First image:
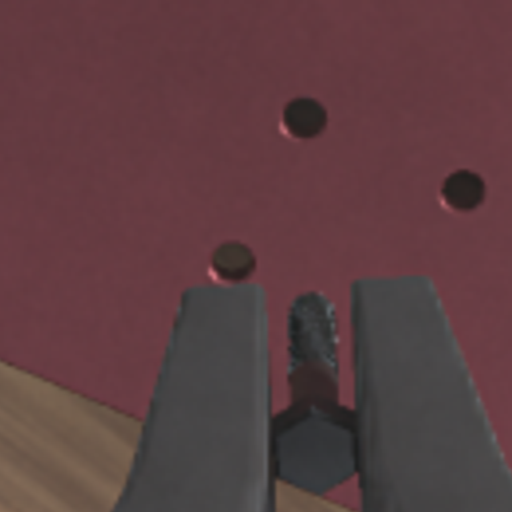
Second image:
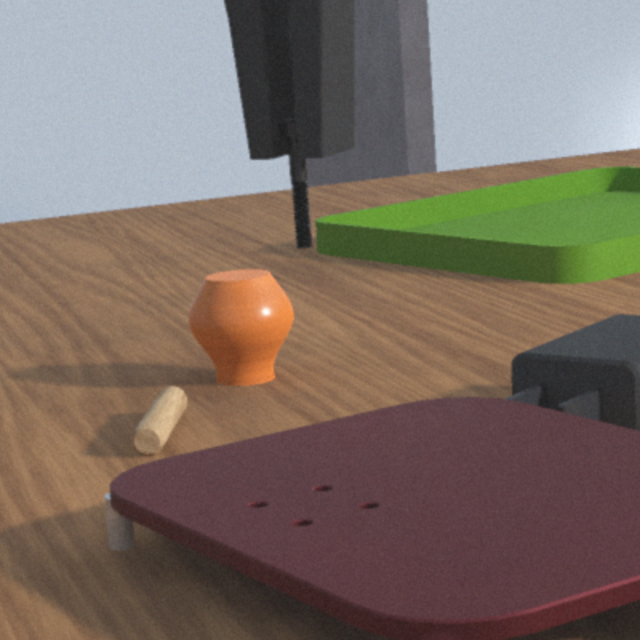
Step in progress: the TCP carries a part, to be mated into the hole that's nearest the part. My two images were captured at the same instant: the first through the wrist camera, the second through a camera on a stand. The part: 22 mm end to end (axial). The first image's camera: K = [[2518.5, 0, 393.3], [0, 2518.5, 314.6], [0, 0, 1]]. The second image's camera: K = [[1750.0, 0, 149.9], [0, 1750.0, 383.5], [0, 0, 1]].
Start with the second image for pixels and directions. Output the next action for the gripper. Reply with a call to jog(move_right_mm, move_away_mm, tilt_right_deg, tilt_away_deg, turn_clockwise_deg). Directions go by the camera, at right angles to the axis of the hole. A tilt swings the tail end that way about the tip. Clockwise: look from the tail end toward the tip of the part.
jog(0.2, 0.0, 0, 0, 0)
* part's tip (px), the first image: [311, 313]
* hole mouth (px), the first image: [303, 119]
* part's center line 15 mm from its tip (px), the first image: [314, 407]
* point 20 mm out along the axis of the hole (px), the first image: [307, 199]
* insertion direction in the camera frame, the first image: [-0.05, -0.35, 0.93]
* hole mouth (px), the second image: [322, 488]
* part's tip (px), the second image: [304, 247]
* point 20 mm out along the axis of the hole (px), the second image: [314, 377]
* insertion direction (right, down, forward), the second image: [0.09, 0.97, 0.22]
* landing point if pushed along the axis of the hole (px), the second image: [321, 488]
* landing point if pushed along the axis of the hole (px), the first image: [301, 120]
